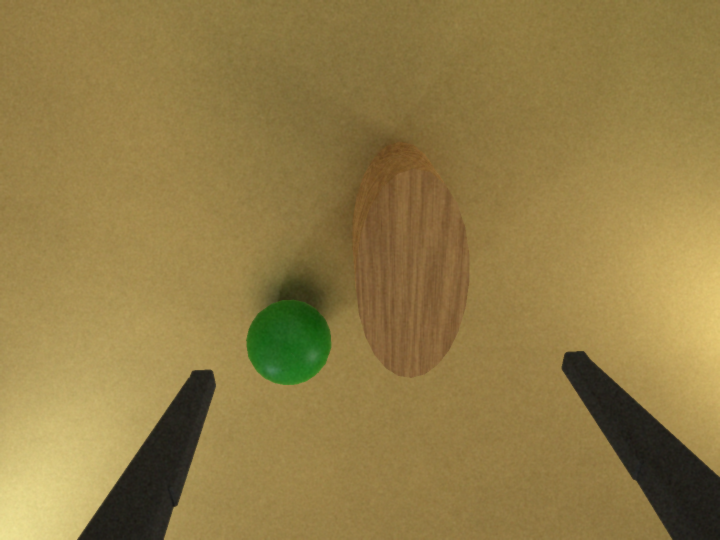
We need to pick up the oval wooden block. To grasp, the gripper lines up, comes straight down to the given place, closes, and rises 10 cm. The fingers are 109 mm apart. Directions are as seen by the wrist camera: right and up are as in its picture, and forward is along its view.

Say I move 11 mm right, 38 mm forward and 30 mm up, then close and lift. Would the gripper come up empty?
No
